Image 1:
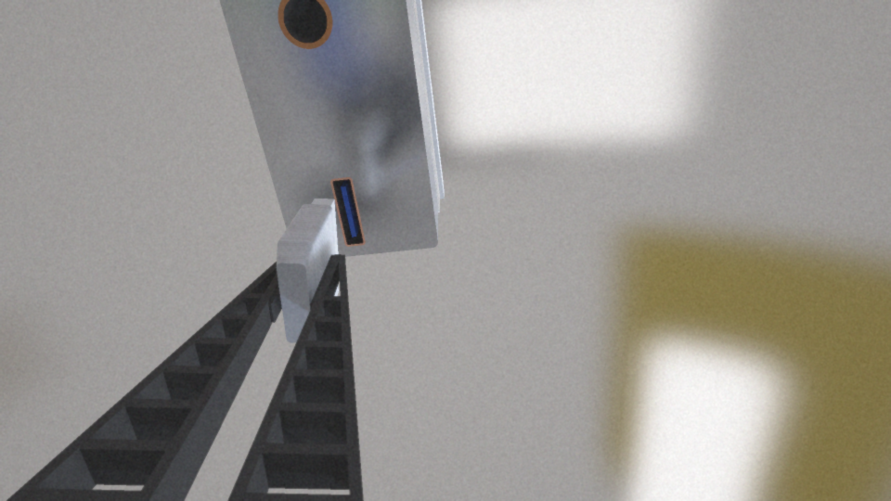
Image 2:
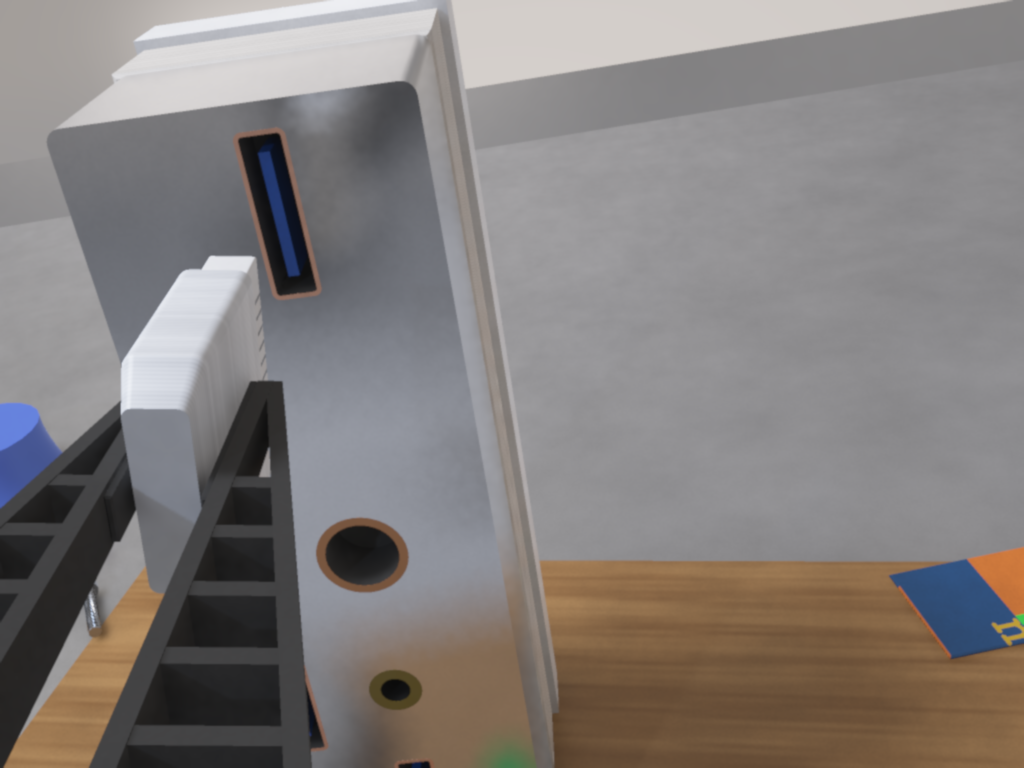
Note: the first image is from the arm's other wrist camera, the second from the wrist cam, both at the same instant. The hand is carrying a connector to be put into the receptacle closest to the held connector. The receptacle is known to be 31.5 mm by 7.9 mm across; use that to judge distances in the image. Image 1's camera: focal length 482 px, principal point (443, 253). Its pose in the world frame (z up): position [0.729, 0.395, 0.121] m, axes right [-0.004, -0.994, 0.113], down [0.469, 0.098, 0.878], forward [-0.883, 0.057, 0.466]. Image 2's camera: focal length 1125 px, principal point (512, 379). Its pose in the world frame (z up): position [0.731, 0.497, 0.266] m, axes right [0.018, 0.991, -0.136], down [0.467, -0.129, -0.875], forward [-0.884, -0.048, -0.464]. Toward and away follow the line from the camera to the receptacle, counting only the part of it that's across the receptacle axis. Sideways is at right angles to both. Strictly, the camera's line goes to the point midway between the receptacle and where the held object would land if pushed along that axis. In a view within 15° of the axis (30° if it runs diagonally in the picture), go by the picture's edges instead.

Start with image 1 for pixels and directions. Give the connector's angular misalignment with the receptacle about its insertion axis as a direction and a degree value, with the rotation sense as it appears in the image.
clockwise 9 deg
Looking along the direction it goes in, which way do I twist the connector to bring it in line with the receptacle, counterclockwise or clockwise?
Twist it 9° counterclockwise.
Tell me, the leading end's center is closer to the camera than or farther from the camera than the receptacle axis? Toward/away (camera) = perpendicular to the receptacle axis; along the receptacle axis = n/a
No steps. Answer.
closer
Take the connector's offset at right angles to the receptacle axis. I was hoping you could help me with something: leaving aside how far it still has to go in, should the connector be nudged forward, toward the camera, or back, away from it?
back
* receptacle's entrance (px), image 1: (348, 213)
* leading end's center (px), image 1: (327, 237)
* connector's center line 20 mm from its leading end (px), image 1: (315, 263)
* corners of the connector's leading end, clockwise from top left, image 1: (314, 198), (334, 198), (339, 273), (321, 272)
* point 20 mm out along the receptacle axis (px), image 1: (340, 232)
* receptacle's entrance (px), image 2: (278, 217)
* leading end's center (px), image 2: (242, 346)
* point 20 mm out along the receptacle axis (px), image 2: (258, 256)
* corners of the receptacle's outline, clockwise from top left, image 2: (237, 137), (279, 131), (317, 291), (277, 296)
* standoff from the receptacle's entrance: 39.9 mm
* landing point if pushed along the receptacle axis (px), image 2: (285, 253)
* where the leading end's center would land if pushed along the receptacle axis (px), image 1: (346, 197)
